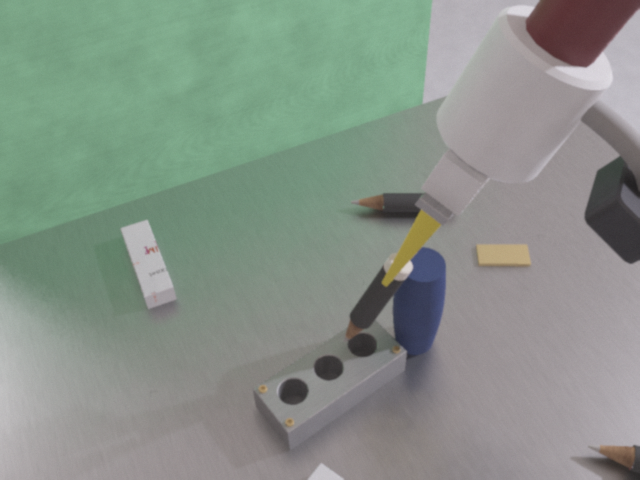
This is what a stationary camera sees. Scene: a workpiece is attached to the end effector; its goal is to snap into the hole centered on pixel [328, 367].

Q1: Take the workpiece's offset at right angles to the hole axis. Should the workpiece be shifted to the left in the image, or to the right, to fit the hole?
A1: It should be shifted to the left.

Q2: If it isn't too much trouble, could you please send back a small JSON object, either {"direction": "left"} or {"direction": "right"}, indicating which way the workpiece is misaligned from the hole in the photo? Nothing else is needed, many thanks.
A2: {"direction": "right"}

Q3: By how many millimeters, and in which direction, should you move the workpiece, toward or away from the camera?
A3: 20 mm toward the camera

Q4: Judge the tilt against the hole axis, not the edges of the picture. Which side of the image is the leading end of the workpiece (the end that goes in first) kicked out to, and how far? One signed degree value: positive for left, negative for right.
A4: 23°

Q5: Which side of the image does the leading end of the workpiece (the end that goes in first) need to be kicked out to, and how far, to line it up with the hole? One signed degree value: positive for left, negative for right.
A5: -23°

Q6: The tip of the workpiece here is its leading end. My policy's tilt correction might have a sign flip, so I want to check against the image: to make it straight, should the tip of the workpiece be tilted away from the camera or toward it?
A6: The tip should be tilted away from the camera.

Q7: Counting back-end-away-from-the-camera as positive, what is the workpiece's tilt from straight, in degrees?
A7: 2 degrees

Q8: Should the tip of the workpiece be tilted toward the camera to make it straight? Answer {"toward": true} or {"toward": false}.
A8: {"toward": false}
